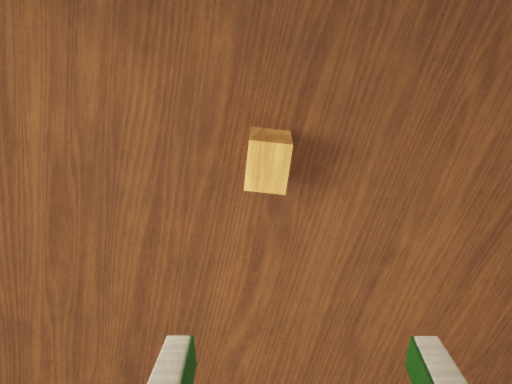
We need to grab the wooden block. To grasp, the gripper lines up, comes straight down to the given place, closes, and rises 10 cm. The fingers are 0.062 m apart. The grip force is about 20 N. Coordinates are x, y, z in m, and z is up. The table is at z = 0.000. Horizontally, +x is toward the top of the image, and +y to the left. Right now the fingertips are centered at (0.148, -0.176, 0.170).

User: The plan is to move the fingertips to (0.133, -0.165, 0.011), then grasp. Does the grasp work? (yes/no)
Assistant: yes

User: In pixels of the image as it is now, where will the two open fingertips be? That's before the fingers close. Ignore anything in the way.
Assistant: (217, 181) and (309, 180)

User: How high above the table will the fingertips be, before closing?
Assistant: 0.011 m

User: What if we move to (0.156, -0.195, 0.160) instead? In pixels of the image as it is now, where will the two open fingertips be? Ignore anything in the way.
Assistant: (261, 306) and (463, 306)

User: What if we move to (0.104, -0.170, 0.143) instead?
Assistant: (198, 376) and (351, 376)
